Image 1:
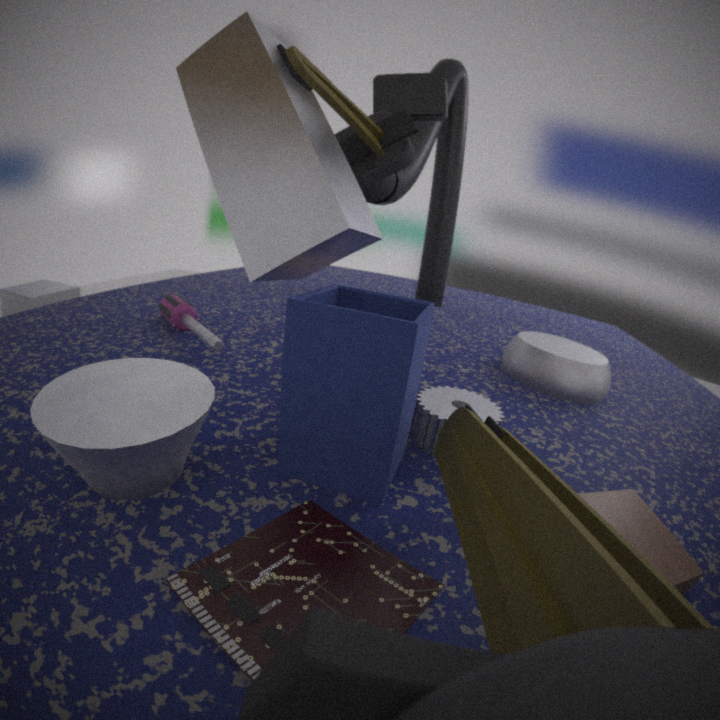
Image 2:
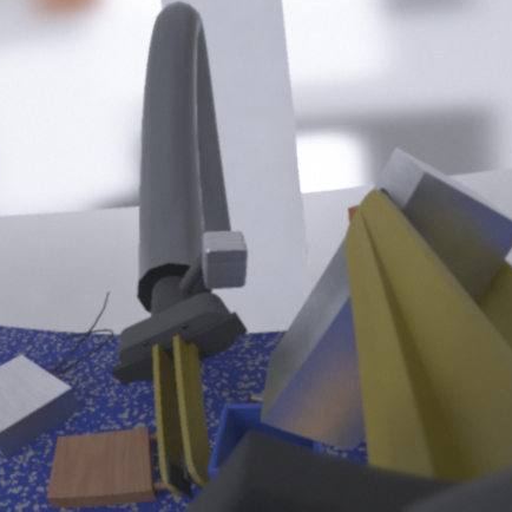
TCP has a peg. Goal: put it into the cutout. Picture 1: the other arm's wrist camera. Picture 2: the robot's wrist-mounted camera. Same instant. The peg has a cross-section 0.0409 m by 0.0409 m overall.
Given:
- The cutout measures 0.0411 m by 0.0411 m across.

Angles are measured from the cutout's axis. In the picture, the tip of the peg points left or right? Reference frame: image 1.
right

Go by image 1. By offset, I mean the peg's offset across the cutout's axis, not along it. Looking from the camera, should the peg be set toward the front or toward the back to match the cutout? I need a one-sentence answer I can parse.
It should be set toward the front.

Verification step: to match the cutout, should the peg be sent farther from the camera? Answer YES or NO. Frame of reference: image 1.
NO

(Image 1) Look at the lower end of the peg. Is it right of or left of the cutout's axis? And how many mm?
left, 20.0 mm

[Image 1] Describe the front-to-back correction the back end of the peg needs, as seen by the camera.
Leaning toward the camera

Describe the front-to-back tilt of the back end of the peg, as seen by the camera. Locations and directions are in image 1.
Leaning away from the camera
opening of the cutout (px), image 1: [369, 300]
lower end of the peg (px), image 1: [321, 257]
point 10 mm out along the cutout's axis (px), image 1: [372, 274]
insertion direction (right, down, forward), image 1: [-0.13, 0.93, 0.34]
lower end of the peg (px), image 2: [307, 403]
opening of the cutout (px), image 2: [266, 434]
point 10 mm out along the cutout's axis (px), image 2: [263, 419]
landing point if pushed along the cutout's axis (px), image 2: [310, 425]
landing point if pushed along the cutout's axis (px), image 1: [317, 293]

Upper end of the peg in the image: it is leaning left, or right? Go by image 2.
right

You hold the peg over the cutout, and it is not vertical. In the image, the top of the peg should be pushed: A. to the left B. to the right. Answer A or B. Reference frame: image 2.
A
